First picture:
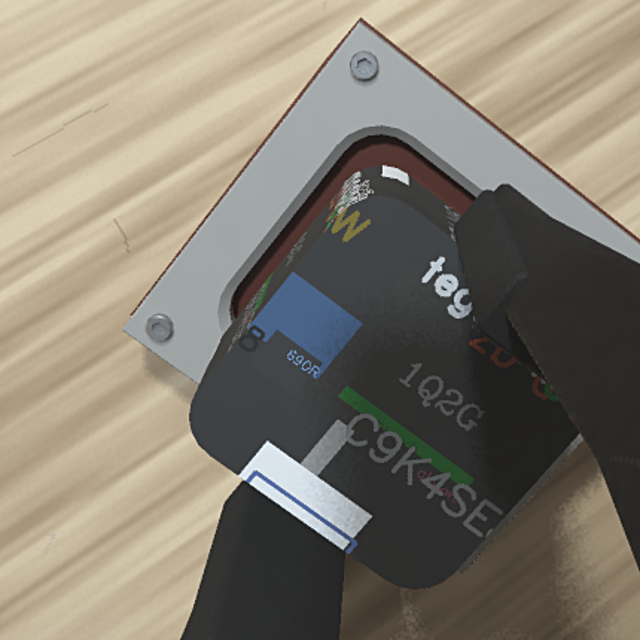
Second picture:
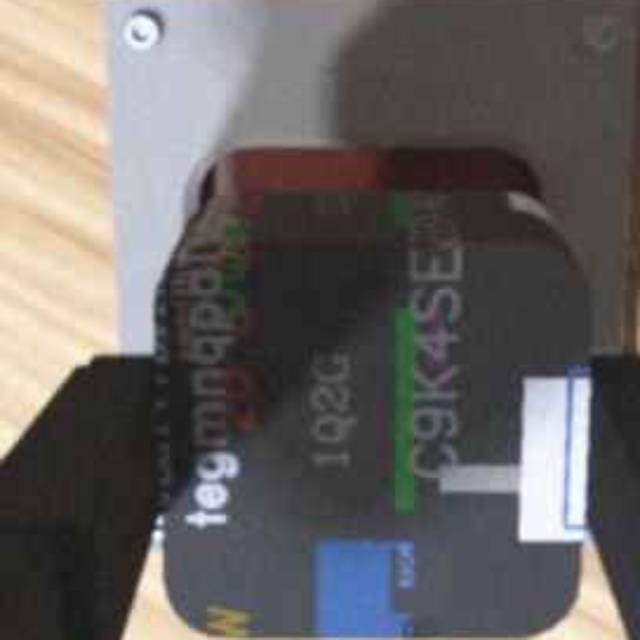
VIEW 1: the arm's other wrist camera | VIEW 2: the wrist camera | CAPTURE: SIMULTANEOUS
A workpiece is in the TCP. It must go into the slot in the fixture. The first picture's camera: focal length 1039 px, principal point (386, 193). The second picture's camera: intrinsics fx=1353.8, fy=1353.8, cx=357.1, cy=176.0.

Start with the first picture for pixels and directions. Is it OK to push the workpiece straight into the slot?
Yes. It's lined up and straight, so slide it straight in.
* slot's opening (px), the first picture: (394, 301)
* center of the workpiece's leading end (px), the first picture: (397, 345)
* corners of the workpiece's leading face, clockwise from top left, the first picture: (372, 146), (600, 323), (419, 528), (196, 367)
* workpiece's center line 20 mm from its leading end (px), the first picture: (398, 392)
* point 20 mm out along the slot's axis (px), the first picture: (395, 337)
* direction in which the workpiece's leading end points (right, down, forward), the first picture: [0.00, -0.22, 0.98]
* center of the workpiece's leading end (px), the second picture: (370, 373)
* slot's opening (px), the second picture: (370, 317)
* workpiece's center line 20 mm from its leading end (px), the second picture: (372, 436)
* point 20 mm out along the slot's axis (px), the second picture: (371, 365)
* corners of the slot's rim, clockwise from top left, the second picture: (194, 149), (547, 149), (536, 476), (203, 476)
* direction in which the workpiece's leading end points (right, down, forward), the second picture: [0.00, -0.23, 0.97]
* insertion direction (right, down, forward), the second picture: [0.00, -0.22, 0.97]
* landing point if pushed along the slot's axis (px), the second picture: (369, 315)
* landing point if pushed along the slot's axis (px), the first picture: (396, 301)
